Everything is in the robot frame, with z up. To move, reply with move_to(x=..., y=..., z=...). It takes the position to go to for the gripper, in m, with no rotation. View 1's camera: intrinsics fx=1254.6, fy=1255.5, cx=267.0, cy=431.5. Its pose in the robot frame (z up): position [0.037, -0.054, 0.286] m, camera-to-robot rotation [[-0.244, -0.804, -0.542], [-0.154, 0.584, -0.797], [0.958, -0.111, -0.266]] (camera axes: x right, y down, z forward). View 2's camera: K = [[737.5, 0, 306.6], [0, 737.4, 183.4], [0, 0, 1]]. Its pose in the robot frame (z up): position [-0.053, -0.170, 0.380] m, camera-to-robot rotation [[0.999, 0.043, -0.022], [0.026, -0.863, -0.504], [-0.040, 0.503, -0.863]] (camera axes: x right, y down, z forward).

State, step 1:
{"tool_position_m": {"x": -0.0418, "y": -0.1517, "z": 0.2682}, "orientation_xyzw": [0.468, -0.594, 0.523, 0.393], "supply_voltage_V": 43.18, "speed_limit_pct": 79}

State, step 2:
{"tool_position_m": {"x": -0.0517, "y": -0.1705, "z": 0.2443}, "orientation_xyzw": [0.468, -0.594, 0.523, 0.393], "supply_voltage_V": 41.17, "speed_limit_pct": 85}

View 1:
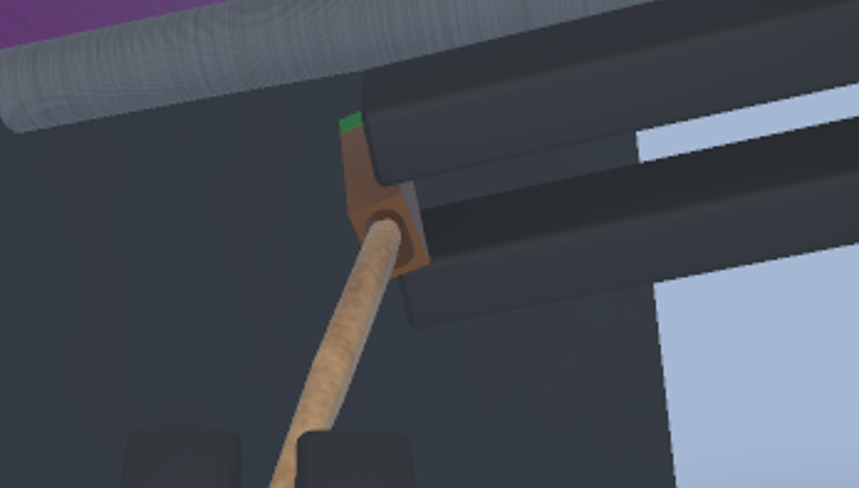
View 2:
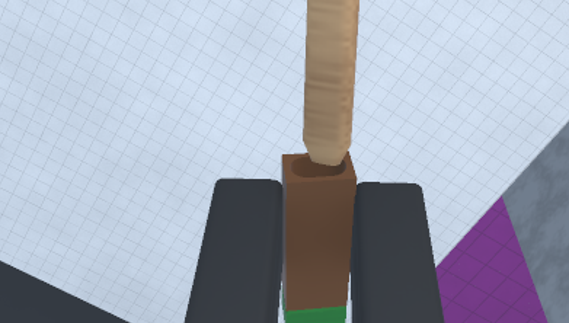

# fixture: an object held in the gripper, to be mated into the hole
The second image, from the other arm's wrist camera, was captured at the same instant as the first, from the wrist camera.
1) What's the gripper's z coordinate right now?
0.2443
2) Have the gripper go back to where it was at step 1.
move_to(x=-0.0418, y=-0.1517, z=0.2682)
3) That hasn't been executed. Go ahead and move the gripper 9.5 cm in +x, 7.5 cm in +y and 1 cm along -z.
move_to(x=0.0433, y=-0.0955, z=0.2343)
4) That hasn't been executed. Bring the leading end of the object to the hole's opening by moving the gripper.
move_to(x=-0.0531, y=-0.1716, z=0.2444)
